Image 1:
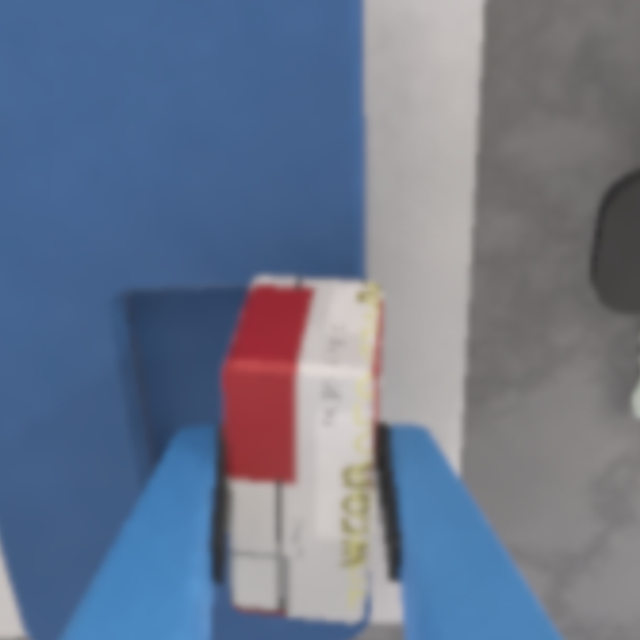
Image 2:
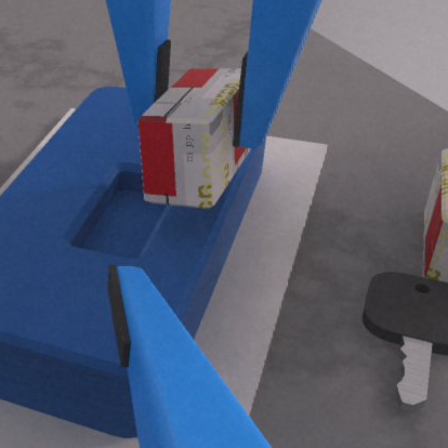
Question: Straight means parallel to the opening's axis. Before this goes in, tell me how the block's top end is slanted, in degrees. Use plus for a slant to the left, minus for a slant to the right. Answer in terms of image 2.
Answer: +6°
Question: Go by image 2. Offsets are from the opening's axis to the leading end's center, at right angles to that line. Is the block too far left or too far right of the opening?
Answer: right
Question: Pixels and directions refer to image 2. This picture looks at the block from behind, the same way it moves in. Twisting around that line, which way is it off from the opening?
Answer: Clockwise.
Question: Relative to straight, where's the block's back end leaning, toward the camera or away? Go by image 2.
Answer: It's leaning away from the camera.
